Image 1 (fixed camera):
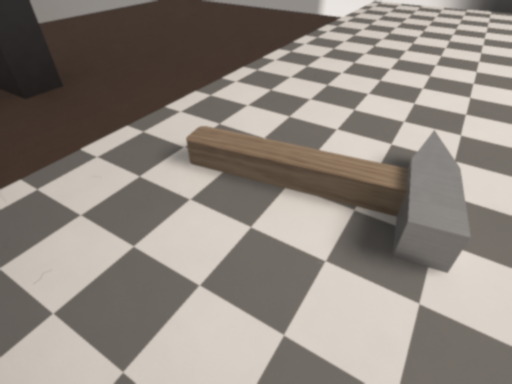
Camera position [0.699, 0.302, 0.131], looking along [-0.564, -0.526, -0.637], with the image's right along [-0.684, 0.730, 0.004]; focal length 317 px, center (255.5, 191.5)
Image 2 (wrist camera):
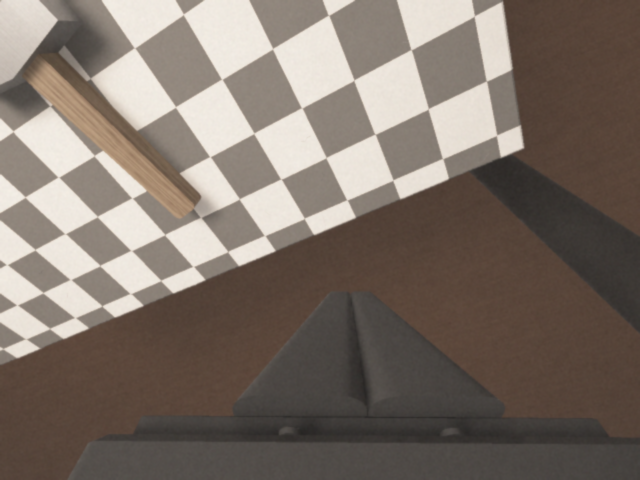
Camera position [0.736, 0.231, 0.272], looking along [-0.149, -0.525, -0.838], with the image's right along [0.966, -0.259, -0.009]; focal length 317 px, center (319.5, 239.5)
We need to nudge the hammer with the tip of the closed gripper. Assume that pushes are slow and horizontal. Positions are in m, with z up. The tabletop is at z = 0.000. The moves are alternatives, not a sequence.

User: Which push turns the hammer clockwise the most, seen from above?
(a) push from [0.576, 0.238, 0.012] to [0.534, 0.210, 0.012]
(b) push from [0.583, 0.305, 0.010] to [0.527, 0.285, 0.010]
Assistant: (a)

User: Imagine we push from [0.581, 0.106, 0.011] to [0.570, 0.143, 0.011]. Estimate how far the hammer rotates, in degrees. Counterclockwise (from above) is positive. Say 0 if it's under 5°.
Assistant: 0

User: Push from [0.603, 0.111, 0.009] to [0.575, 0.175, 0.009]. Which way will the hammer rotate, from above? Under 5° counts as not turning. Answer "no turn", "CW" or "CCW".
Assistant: no turn

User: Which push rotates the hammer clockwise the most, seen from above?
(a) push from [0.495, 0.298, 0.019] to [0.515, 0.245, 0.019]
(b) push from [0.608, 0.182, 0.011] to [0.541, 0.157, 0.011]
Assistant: (b)
